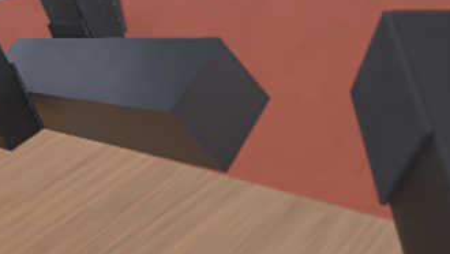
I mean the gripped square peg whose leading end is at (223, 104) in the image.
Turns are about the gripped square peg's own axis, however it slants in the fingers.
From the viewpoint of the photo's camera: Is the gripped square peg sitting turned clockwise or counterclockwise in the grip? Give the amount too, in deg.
Counterclockwise, 20°
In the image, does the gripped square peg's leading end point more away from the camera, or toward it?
Toward
